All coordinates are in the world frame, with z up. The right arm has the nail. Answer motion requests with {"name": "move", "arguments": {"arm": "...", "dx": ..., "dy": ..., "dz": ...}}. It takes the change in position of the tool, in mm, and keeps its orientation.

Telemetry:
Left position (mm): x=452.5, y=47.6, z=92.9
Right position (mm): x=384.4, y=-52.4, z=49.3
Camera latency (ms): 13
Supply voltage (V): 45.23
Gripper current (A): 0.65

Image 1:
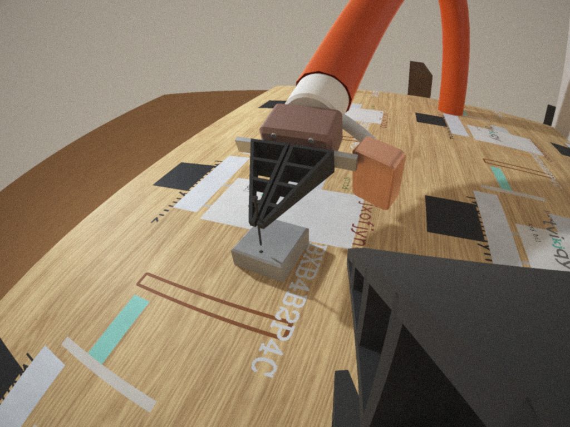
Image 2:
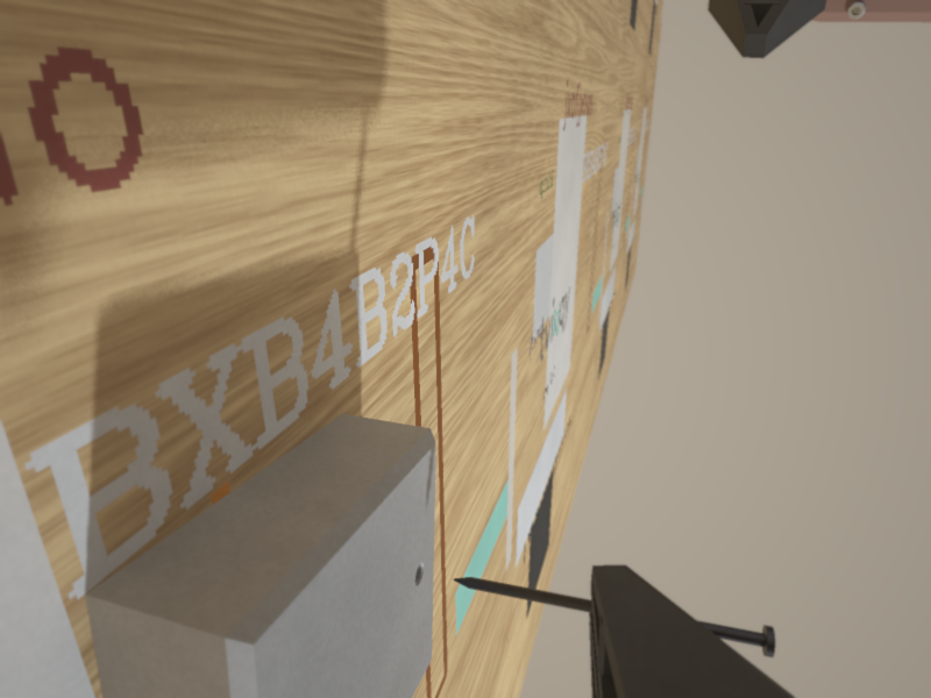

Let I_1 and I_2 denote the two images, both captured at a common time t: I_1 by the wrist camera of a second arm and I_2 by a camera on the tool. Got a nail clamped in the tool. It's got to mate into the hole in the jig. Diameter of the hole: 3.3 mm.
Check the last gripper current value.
0.65 A
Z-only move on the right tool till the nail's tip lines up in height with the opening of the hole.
{"name": "move", "arguments": {"arm": "right", "dx": 0.0, "dy": 0.0, "dz": -6.1}}
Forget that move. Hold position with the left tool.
{"name": "move", "arguments": {"arm": "left", "dx": 0.0, "dy": 0.0, "dz": 0.0}}
